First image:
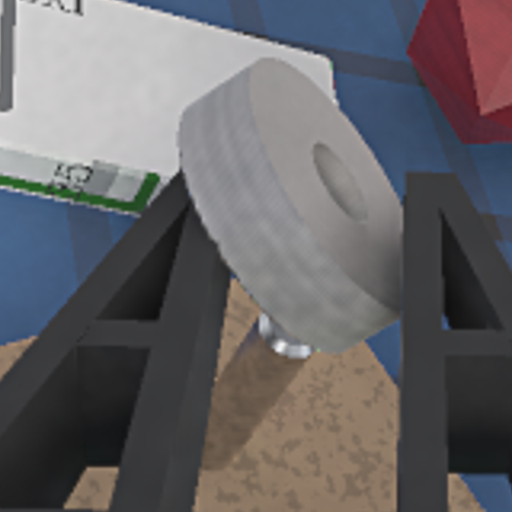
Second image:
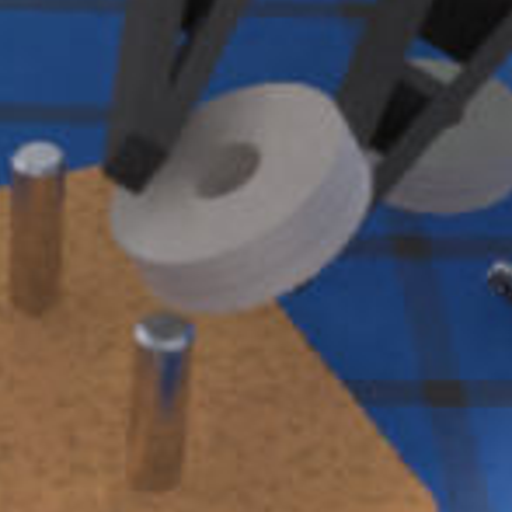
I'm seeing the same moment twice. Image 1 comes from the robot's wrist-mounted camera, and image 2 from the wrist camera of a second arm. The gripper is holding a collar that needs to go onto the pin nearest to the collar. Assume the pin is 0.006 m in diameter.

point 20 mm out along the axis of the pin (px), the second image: [178, 163]
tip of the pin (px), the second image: [165, 326]
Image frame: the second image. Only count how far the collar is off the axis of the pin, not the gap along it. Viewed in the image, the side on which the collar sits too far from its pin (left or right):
Right
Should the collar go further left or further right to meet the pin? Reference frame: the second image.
left
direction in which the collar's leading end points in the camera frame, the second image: [0.42, 0.70, 0.58]
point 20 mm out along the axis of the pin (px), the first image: [389, 186]
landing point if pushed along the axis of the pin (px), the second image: [245, 327]
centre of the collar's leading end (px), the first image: [269, 226]
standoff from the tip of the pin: 13.1 mm
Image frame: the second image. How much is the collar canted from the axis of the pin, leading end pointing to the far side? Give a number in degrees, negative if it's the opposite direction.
4.4
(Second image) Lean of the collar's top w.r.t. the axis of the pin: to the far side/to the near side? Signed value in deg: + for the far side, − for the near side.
-4.4
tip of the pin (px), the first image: [291, 325]
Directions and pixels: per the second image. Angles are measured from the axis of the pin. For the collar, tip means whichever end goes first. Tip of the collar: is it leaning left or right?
Right.
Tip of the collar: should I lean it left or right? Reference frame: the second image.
Left.
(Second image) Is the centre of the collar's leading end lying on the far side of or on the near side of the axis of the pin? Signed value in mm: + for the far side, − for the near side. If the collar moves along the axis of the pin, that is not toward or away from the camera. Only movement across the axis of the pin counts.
0.9
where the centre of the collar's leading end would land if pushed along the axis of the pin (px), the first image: [210, 318]
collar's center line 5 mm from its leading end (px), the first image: [317, 196]
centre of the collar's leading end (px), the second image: [256, 224]
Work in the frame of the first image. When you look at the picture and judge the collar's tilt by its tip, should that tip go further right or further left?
The tip should go further right.
